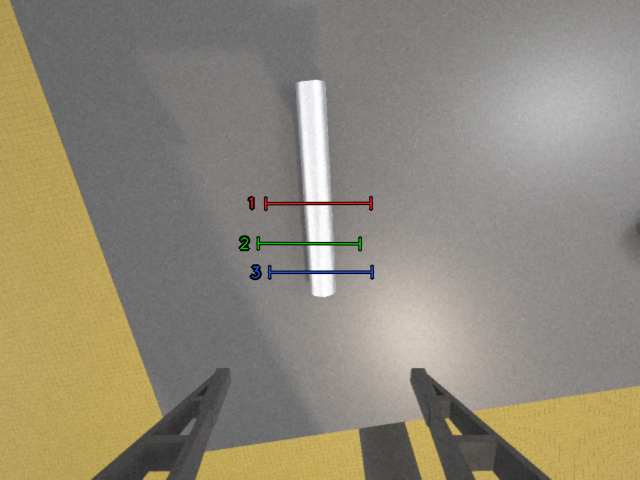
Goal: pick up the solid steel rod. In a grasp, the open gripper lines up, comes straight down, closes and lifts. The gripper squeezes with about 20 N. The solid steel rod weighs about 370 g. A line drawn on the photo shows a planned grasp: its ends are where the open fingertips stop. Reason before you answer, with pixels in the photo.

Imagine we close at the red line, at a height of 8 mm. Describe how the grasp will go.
Open fingertips: [265, 203] and [371, 203]
Way in: clear.
The fingers overlap it by 12 mm from their tips.
Width at the pads: 19 mm
Once gripped, the pads press on it head-on.
Weight: about 370 g
Center of mass: [317, 195], 7 mm horizontally from the middle of where it's gripped
The pads can hold that.
Answer: It's held firmly, and lifts cleanly.
